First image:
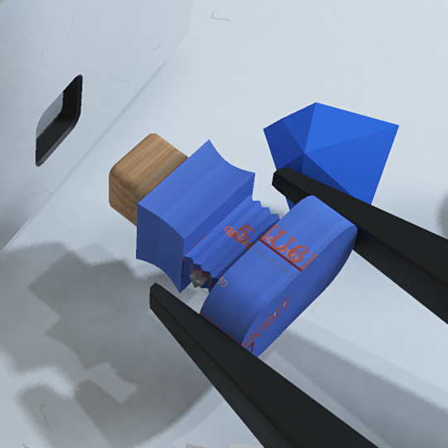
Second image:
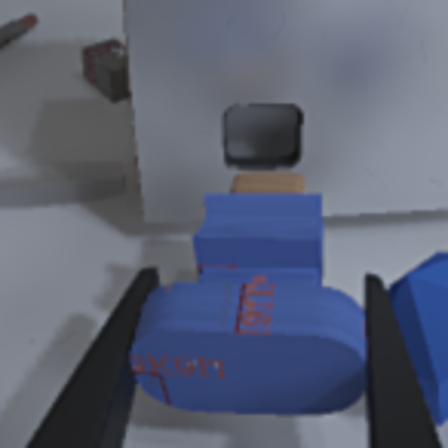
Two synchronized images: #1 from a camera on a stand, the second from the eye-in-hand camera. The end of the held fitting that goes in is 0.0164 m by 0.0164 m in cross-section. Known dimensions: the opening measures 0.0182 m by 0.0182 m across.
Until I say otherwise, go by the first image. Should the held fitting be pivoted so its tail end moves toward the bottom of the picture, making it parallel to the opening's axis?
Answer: No
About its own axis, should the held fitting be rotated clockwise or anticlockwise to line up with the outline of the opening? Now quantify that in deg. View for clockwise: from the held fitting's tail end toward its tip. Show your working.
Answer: Across its tip, its midline runs from [108, 188] to [152, 149]
Matched to the opening, that would run from [108, 186] to [152, 150]
So it's rolled about 4° anticlockwise
Answer: 4° clockwise
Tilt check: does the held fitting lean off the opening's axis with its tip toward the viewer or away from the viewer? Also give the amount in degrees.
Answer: 6° away
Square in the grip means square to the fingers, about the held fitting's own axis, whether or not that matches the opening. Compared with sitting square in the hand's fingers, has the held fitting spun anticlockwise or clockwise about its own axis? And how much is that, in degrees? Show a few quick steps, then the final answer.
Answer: Across its tip, its midline runs from [108, 188] to [152, 149]
Square in the fingers, that would run from [108, 187] to [152, 149]
So it's rolled about 1° anticlockwise
Answer: 1° anticlockwise
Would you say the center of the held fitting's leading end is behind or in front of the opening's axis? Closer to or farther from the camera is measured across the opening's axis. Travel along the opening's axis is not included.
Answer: Behind
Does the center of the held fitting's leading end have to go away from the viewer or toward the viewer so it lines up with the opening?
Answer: Toward
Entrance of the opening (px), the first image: [59, 120]
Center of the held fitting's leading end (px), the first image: [131, 168]
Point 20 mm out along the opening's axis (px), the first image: [129, 158]
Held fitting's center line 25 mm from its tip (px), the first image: [210, 228]
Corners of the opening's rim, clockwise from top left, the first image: [81, 72], [78, 121], [37, 168], [38, 120]
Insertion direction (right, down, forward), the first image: [-0.83, -0.45, 0.33]
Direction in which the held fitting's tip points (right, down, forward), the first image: [-0.72, -0.56, 0.41]
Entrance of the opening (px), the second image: [262, 138]
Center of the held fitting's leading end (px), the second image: [270, 200]
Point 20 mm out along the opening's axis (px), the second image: [269, 185]
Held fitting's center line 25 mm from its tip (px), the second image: [260, 275]
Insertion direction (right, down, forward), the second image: [-0.15, -0.53, 0.84]
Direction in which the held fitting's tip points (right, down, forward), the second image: [0.02, -0.52, 0.85]
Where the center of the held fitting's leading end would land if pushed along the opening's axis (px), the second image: [263, 150]
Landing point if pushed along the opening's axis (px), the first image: [59, 129]
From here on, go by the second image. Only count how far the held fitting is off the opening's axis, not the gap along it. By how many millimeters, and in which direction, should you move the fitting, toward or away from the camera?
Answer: 3.6 mm toward the camera
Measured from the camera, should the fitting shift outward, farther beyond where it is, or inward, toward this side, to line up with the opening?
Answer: Inward
